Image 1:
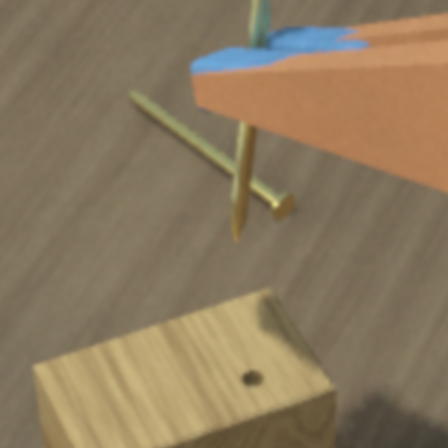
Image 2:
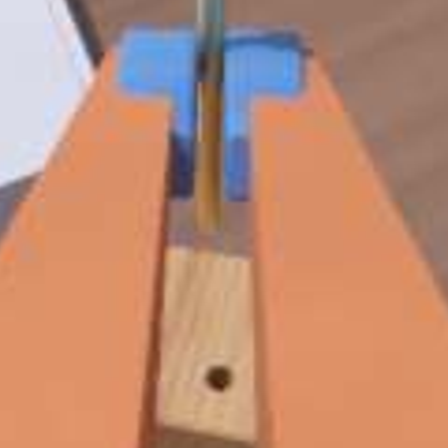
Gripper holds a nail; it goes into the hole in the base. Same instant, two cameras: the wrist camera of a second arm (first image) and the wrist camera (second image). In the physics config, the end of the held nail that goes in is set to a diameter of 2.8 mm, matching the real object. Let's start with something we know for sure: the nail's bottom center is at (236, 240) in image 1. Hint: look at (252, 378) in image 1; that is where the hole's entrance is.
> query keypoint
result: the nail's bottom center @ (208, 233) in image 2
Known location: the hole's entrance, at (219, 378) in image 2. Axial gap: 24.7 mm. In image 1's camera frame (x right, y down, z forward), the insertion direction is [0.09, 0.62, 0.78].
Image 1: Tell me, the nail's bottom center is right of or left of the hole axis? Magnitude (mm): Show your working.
Bottom at (236, 240), hole at (252, 378)
Gap along the axis ≈ 24.7 mm
Pushed straight in, it lands at (238, 352)
Its miss has a component of 13.4 px left
Scale that way ≈ 6.08 px/mm
Offset = 13.4 / 6.08 = 2.2 mm
So: 2.2 mm left
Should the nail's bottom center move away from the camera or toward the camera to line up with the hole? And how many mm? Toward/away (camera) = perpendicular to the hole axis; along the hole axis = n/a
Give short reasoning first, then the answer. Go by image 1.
Image 1: bottom at (236, 240), hole at (252, 378)
Image 2: bottom at (208, 233), hole at (219, 378)
Let g be the gap along the axis, d the offset away from image 1's camera, and s the offset to the right in image 1
s ≈ -2.2 mm
In image 1 it looks 21.4 mm out along the axis: 0.69 g + 0.72 d = 21.4
In image 2 it looks 3.4 mm across the axis (right is positive): 0.79 d + 0.61 s = 3.4
Solving: g = 24.8 mm, d = 6.0 mm
So: 6.0 mm toward
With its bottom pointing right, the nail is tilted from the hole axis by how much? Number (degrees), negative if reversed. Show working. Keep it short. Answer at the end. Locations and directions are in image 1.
Bottom at (236, 240)
30 mm back along its center line: (254, 70)
If it were straight, that would be at (232, 82)
The difference has a component of 22.5 px right
At about 6.98 px/mm, that's 22.5 / 6.98 = 3.2 mm
Its top leans asin(3.2 / 30) = 6° that way, so its bottom points left
So: -6
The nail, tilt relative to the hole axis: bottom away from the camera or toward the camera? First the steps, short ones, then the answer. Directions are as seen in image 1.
If it were straight, the nail would be seen about 48° from end-on
It's seen about 54° from end-on
Its top leans 54 - 48 = 6° away from the camera, so its bottom points toward the camera
So: Toward
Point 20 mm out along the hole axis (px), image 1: (251, 288)
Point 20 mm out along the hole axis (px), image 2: (198, 299)
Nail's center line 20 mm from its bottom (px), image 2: (210, 130)
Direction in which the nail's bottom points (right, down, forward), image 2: [-0.02, 0.71, 0.70]
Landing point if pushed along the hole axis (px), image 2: (234, 335)
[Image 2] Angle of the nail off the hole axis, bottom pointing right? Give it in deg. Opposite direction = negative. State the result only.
-8
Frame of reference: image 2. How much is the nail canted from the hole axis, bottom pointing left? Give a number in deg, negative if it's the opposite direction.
8
